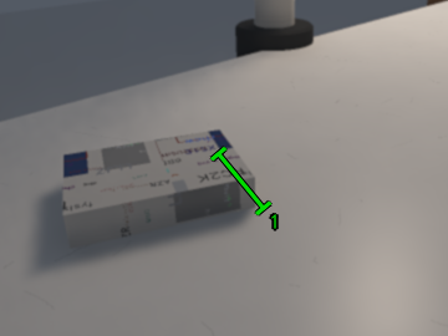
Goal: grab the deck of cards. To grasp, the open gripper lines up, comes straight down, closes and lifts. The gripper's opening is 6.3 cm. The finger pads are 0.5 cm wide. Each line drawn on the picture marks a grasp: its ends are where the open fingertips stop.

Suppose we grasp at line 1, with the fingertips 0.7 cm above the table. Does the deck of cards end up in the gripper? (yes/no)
no
